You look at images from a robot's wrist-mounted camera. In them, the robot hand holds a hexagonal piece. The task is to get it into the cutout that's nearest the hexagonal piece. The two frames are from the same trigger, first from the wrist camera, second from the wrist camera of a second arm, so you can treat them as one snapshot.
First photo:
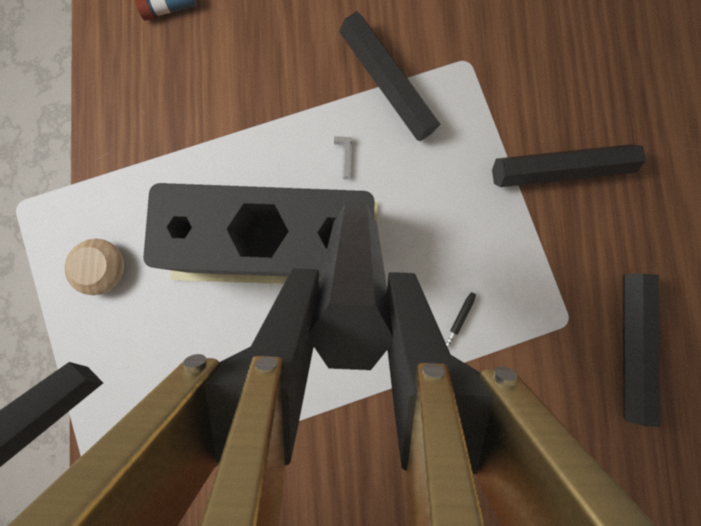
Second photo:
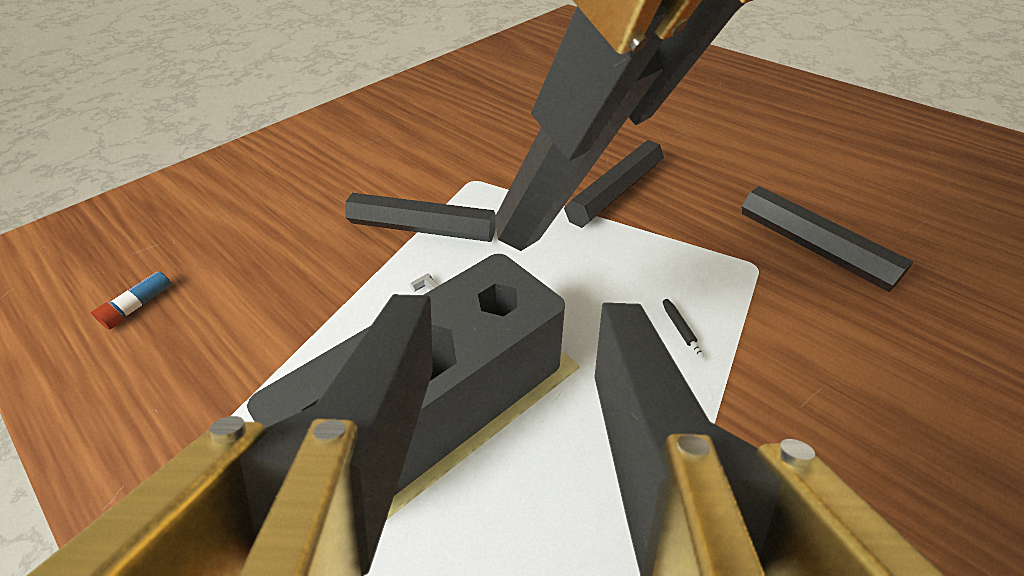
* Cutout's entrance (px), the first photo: [335, 233]
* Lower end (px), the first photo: [355, 222]
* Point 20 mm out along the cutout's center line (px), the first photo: [334, 228]
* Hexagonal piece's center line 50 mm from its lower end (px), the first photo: [354, 252]
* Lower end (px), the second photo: [517, 228]
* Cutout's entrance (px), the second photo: [499, 299]
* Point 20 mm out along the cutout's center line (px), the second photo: [498, 274]
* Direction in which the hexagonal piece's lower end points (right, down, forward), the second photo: [-0.28, 0.37, 0.89]
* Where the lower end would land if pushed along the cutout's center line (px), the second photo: [517, 289]
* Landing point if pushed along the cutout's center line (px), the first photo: [353, 235]

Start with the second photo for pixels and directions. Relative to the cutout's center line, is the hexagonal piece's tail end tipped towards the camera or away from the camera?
Towards

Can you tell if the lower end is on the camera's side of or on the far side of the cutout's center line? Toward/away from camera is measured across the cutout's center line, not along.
Far side

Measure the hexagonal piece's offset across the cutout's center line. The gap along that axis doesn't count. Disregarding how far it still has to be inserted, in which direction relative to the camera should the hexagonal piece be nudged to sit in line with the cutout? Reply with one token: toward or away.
toward

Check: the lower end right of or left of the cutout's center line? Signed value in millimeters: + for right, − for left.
+10.7

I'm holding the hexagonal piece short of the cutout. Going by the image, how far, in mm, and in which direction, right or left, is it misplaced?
10.7 mm, right

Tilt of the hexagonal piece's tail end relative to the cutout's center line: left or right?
Right

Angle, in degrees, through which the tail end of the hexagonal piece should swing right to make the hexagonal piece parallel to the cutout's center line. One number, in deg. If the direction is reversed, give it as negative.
-16

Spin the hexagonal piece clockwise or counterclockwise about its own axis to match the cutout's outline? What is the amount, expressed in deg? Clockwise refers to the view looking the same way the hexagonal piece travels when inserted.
0°

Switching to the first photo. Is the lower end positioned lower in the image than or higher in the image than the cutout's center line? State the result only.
Lower
